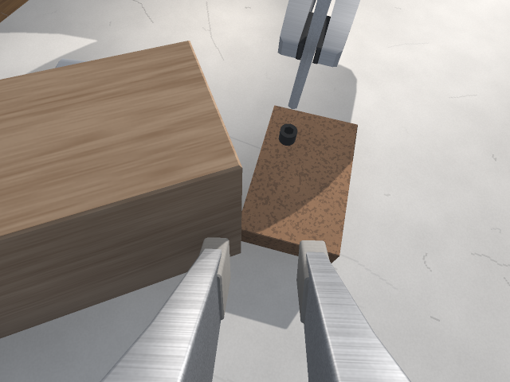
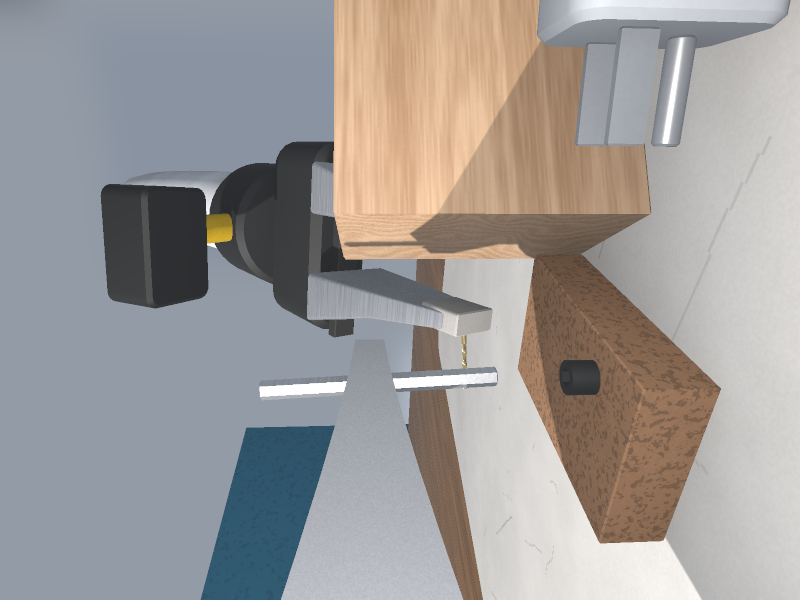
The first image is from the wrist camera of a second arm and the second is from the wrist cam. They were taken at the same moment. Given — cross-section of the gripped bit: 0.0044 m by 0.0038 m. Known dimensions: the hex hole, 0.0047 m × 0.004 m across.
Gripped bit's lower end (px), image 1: x=292, y=105
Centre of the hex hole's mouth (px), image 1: x=288, y=130
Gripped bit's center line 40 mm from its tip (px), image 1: x=320, y=12
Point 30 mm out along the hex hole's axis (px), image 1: x=300, y=79
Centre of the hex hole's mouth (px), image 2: x=565, y=377
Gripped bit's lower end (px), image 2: x=496, y=376
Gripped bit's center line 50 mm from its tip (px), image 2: x=272, y=389
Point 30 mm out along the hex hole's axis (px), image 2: x=434, y=379
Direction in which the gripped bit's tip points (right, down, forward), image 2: [1.00, -0.05, 0.04]
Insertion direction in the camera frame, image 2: [1.00, -0.01, 0.06]
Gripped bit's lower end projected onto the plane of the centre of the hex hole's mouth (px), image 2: x=566, y=375
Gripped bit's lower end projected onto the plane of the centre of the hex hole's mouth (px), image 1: x=287, y=130
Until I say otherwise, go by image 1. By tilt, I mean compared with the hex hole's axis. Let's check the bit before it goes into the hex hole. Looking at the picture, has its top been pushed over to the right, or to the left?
Right
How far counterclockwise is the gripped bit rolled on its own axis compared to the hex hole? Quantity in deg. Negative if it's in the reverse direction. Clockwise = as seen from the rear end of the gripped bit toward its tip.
-2
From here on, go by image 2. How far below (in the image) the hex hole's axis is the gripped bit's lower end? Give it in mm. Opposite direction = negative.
-0.6
